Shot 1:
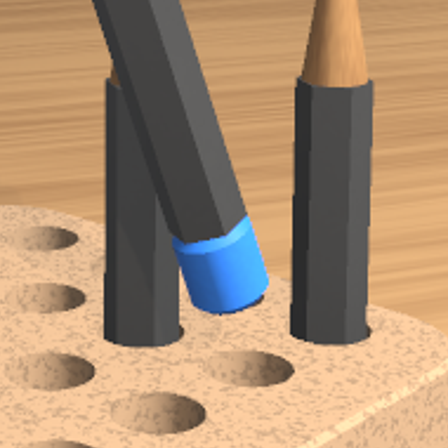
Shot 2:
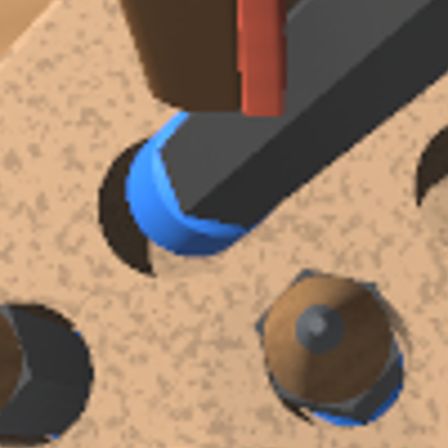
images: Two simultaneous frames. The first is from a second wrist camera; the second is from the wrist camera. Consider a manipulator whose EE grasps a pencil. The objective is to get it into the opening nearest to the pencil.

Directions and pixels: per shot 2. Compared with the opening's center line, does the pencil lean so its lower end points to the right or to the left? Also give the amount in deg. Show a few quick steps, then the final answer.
Lower end at (189,195)
30 mm back along its center line: (324,75)
If it were straight, that would be at (149,147)
The difference has a component of 173.5 px to the right
At about 19.22 px/mm, that's 173.5 / 19.22 = 9.0 mm
Its top leans asin(9.0 / 30) = 17° that way, so its lower end points to the left
So: 17° left
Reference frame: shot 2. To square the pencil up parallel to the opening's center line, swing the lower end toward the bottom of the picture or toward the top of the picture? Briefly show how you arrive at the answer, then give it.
Lower end at (189,195)
30 mm back along its center line: (324,75)
If it were straight, that would be at (149,147)
The difference has a component of 75.0 px toward the top of the picture
At about 19.14 px/mm, that's 75.0 / 19.14 = 3.9 mm
Its top leans asin(3.9 / 30) = 7° that way, so its lower end points toward the bottom of the picture
So: up
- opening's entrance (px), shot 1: (248,368)
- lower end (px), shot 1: (232,298)
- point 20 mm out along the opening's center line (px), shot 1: (251,178)
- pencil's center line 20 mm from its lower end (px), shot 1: (175,122)
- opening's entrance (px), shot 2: (170,206)
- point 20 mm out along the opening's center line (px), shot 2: (144,178)
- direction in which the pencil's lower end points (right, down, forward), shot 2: [-0.26, 0.25, 0.93]
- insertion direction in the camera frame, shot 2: [0.04, 0.13, 0.99]
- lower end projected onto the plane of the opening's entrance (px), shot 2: (197,205)
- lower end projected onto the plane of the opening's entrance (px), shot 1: (231,368)
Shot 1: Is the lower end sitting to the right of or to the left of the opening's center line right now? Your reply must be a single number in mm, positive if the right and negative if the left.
-1.7
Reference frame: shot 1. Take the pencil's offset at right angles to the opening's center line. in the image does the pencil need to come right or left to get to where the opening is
right
